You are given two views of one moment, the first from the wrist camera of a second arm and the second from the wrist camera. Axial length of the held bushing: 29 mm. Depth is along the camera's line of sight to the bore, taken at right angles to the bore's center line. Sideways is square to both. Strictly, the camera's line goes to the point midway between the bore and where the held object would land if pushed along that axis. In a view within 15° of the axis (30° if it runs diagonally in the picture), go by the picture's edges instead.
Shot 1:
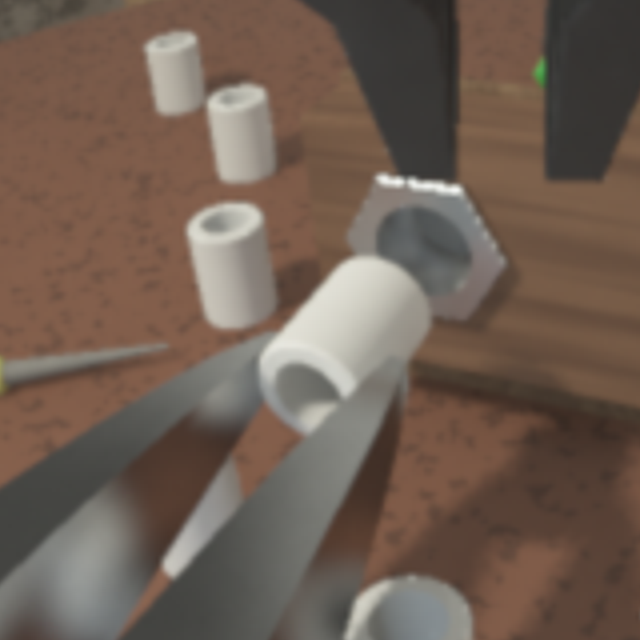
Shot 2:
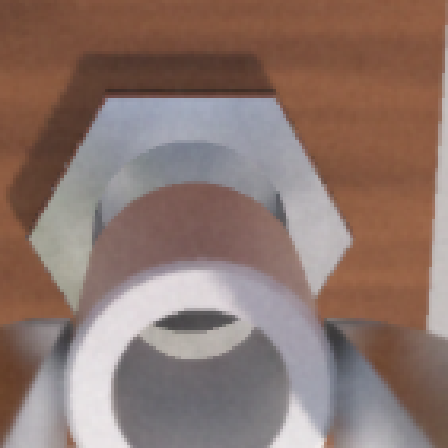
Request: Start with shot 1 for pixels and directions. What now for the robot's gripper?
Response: It's lined up and straight, so guide it straight in.
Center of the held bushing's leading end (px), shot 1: [379, 305]
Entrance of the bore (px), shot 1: [423, 252]
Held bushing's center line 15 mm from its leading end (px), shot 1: [345, 348]
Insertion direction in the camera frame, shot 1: [0.35, -0.63, 0.70]
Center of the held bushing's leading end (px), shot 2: [194, 291]
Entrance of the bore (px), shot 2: [190, 238]
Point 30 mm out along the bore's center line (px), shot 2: [195, 318]
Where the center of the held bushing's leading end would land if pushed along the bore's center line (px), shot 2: [190, 238]
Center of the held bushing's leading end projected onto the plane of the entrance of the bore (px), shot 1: [422, 252]
